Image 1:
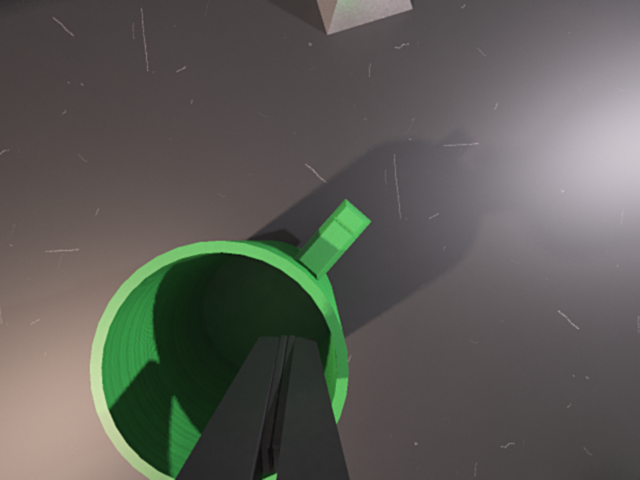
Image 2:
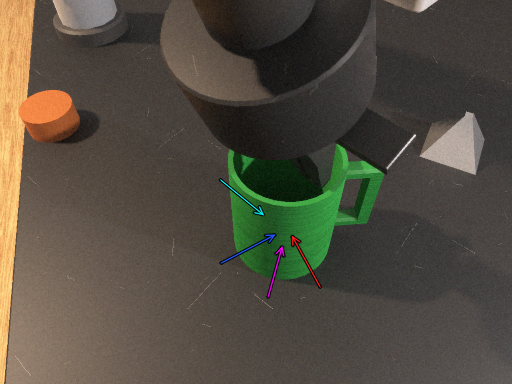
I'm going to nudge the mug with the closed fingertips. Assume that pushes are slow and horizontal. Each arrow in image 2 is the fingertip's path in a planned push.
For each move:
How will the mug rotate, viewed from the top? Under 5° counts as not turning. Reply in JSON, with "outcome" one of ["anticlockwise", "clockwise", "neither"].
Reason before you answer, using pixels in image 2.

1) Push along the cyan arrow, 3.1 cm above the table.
Center of mass: (291, 206)
Path: (220, 179) to (263, 214)
Looking along the push, its line passes 1.6 cm right of the center of mass.
Pushing on the right turns it counterclockwise.
Answer: {"outcome": "anticlockwise"}
